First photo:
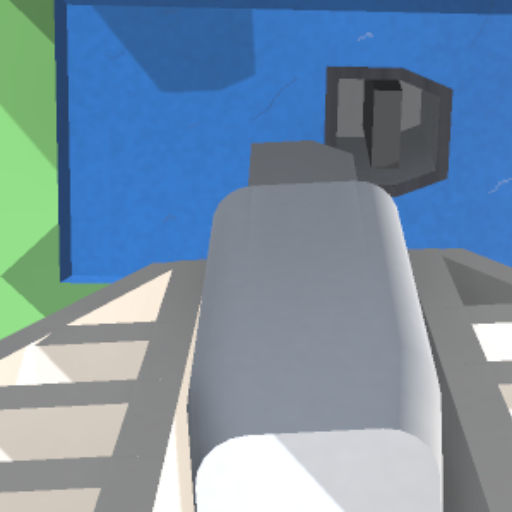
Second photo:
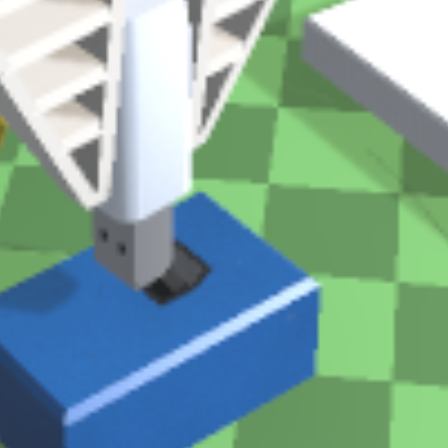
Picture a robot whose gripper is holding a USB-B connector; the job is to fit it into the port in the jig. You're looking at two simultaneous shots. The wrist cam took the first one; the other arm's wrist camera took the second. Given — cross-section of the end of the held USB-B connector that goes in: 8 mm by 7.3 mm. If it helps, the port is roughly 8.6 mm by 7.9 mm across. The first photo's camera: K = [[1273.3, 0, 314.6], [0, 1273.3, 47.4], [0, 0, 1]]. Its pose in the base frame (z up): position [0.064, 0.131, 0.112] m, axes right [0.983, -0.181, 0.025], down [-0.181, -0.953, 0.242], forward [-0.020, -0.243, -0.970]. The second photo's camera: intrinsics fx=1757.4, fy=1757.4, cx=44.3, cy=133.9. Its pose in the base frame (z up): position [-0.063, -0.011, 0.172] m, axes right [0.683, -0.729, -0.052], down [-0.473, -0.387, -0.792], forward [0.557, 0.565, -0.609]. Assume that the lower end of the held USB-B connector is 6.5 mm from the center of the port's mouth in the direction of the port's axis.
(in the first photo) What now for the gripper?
Roll the USB-B connector 4.1° clockwise, as seen from its rear end. Shift the USB-B connector 7 mm to the right and 1 mm toward the viewer. Then slide it straight in.
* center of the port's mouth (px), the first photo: (387, 132)
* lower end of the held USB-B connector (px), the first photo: (304, 191)
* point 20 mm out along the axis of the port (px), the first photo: (413, 231)
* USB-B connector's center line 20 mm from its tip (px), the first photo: (309, 312)
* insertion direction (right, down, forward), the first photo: [-0.02, -0.24, 0.97]
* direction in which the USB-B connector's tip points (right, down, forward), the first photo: [-0.02, -0.24, 0.97]
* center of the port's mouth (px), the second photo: (165, 269)
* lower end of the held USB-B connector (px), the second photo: (136, 263)
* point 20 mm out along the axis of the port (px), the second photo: (164, 148)
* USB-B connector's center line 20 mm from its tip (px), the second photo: (133, 137)
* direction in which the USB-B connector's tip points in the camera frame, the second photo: [0.05, 0.79, 0.61]
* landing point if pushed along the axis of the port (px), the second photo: (137, 301)
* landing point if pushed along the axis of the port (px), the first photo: (302, 162)
